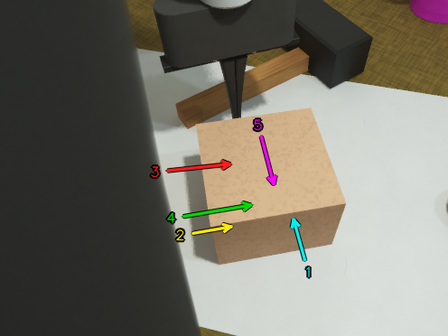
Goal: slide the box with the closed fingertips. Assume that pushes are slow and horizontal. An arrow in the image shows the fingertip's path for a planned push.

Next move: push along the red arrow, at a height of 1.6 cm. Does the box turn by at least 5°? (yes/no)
yes
